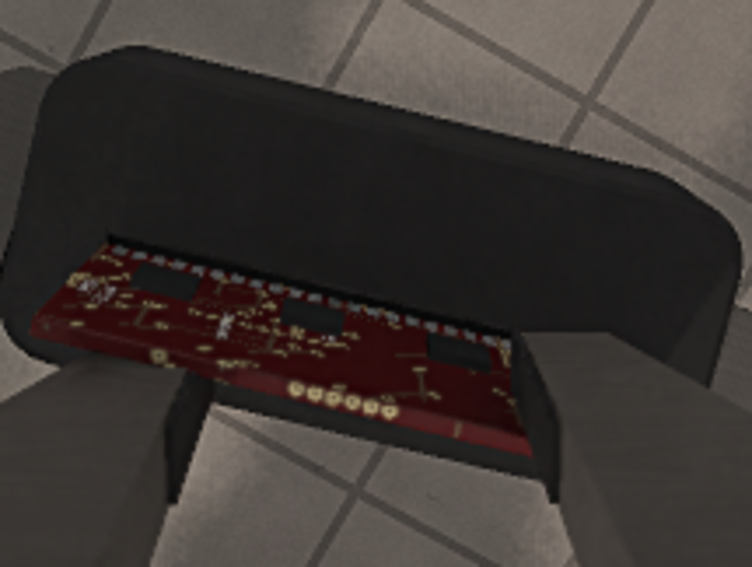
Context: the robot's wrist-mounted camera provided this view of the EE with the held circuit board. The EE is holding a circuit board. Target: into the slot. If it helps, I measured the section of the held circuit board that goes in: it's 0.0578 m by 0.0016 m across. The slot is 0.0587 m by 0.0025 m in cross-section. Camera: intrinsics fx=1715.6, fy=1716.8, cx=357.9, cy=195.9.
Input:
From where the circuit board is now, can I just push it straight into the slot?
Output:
Yes. It's lined up and straight, so slide it straight in.
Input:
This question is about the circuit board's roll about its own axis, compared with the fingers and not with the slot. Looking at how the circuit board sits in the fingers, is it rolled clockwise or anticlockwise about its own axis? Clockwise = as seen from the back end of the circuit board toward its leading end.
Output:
Clockwise
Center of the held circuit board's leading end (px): (379, 317)
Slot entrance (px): (382, 313)
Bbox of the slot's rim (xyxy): [101, 234, 661, 391]
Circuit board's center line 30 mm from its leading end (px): (382, 389)
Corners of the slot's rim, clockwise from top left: (107, 234), (661, 368), (654, 391), (101, 258)
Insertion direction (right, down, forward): [0.00, -0.13, 0.99]
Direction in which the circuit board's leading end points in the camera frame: [0.01, -0.13, 0.99]
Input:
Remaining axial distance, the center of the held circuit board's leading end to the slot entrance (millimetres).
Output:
Hard to tell from nearly end-on: about 0 to 15 mm. A side view would help.
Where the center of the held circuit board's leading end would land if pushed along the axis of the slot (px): (379, 312)
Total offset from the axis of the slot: 0.3 mm
